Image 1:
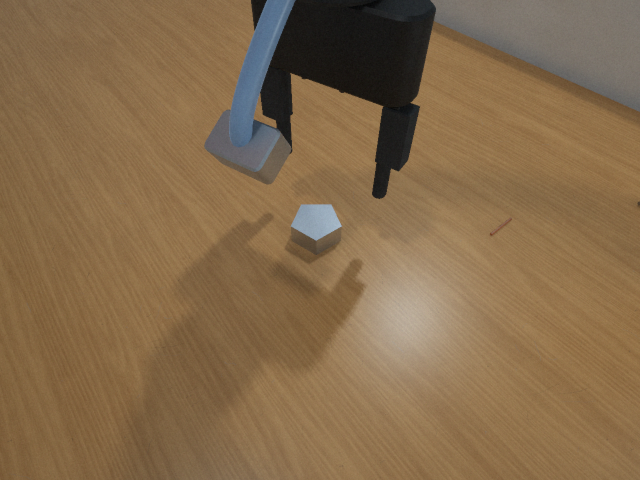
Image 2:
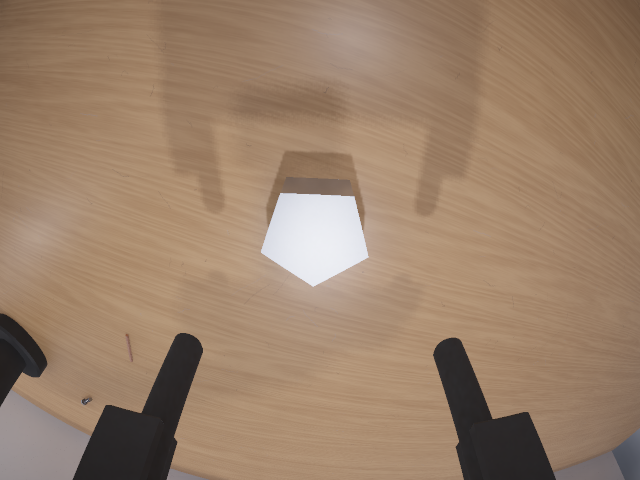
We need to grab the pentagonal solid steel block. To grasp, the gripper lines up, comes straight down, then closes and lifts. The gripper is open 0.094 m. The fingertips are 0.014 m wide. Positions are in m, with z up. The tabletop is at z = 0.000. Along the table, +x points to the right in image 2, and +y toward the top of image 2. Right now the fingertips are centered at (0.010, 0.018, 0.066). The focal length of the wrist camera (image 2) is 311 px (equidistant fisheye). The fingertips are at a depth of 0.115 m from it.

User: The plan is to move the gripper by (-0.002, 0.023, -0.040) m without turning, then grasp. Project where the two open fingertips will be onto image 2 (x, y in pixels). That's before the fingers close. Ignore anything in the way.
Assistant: (213, 248) and (416, 251)

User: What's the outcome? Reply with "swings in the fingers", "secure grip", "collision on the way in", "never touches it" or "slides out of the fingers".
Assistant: never touches it

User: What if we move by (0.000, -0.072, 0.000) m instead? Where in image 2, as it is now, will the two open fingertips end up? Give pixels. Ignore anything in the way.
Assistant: (235, 427) and (401, 430)

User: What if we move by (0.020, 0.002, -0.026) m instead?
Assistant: (258, 303) and (458, 303)

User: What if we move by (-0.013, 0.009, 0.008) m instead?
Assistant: (160, 341) and (412, 351)

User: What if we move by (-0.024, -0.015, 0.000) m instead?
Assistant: (164, 363) and (373, 376)
